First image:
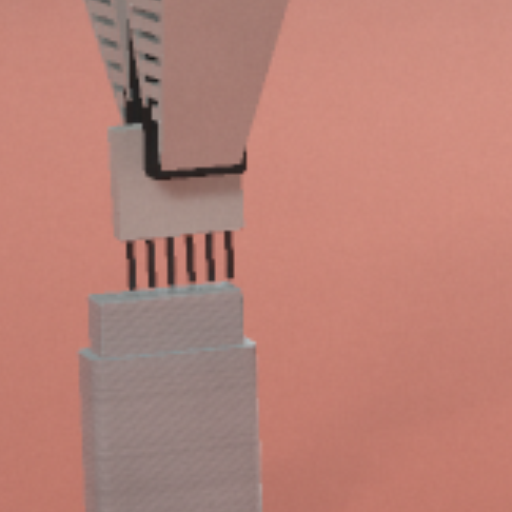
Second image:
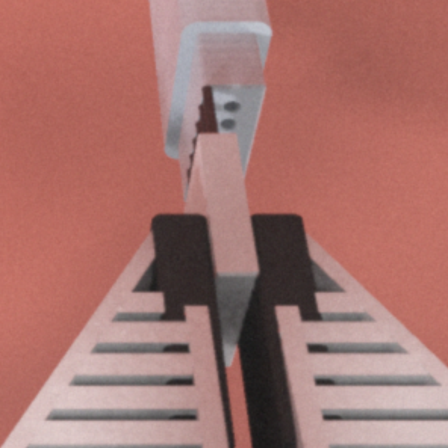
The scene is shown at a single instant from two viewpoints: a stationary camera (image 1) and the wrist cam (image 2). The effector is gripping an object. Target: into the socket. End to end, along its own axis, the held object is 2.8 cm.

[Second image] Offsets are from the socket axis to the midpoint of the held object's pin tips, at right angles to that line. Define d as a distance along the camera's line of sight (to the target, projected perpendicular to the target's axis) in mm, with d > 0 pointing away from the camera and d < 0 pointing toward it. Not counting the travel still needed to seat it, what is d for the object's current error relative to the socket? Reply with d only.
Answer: -4.8
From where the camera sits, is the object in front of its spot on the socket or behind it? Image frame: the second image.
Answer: in front
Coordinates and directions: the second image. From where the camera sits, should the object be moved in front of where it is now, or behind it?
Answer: behind
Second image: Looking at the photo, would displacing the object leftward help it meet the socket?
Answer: No
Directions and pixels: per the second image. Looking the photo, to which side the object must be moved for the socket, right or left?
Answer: Right
